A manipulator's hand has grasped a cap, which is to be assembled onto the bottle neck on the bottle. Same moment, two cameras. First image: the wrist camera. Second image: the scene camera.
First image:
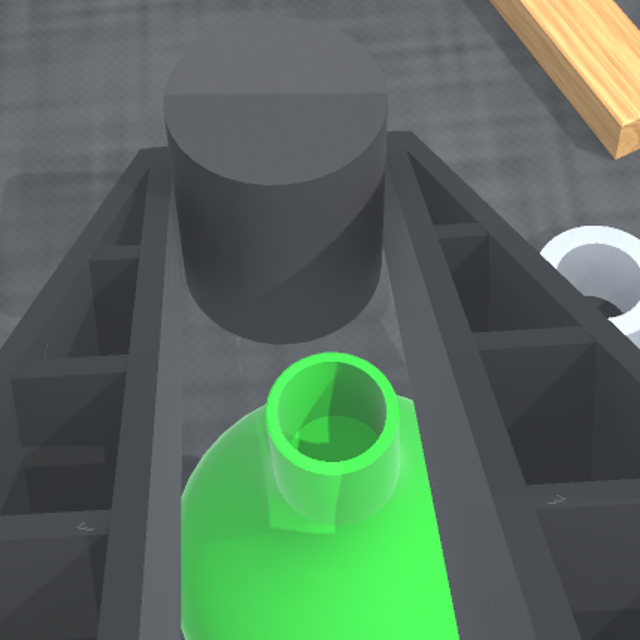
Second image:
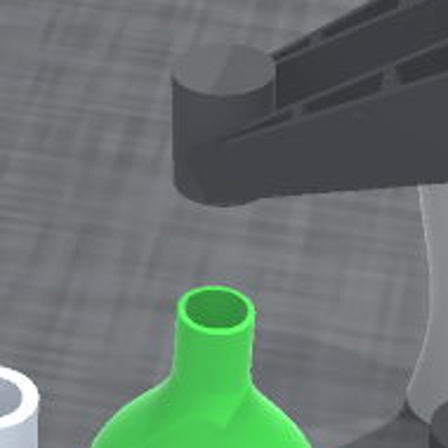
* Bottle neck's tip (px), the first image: [331, 410]
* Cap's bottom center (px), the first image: [282, 262]
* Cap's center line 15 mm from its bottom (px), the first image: [278, 169]
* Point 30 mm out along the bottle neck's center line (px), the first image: [320, 285]
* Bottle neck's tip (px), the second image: [216, 309]
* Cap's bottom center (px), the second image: [224, 180]
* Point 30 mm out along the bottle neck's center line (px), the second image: [225, 191]
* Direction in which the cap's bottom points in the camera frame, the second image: [0.05, 0.84, 0.53]
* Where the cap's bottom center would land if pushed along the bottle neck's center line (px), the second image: [213, 320]
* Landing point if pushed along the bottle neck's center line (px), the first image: [301, 412]
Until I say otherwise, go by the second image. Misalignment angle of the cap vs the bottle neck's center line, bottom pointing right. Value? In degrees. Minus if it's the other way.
4
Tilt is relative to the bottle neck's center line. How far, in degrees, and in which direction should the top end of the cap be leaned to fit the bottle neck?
4° to the right
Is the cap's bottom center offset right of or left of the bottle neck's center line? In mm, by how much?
0.4 mm left
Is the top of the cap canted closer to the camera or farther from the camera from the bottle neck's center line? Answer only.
Farther
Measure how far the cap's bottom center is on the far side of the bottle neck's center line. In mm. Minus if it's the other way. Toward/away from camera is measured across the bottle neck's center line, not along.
-3.7
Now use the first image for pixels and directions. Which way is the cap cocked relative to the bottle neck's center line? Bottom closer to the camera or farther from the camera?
Closer
